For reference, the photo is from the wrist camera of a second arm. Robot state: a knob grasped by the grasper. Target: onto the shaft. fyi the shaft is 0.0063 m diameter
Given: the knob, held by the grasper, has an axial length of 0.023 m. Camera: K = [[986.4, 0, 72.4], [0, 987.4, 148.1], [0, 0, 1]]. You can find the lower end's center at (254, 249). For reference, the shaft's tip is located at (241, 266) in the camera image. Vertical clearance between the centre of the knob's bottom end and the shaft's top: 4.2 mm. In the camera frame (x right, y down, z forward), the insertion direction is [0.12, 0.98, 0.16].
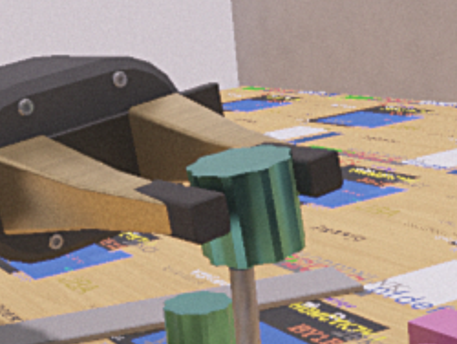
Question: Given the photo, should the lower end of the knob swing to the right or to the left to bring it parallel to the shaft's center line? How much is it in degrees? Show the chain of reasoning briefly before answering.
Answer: Lower end at (254, 249)
20 mm back along its center line: (241, 172)
If it were straight, that would be at (247, 170)
The difference has a component of 6.6 px to the left
At about 4.14 px/mm, that's 6.6 / 4.14 = 1.6 mm
Its back end leans asin(1.6 / 20) = 5° that way, so its lower end points to the right
Final answer: left, 5 degrees
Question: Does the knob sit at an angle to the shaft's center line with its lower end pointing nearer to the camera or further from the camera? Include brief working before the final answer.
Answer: If it were straight, the knob would be seen about 74° from end-on
It's seen about 70° from end-on
Its back end leans 74 - 70 = 4° nearer to the camera, so its lower end points further from the camera
Final answer: further
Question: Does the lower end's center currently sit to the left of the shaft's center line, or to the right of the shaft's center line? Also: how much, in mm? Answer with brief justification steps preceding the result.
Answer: Lower end at (254, 249), shaft at (241, 266)
Gap along the axis ≈ 4.2 mm
Pushed straight on, it lands at (256, 265)
Its miss has a component of 15.1 px to the right
Scale that way ≈ 4.06 px/mm
Offset = 15.1 / 4.06 = 3.7 mm
Final answer: right, 3.7 mm
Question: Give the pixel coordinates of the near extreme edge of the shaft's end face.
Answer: (241, 270)
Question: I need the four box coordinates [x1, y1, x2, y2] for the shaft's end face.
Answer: [228, 263, 254, 270]
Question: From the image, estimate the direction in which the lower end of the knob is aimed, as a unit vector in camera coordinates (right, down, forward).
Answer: [0.20, 0.96, 0.21]
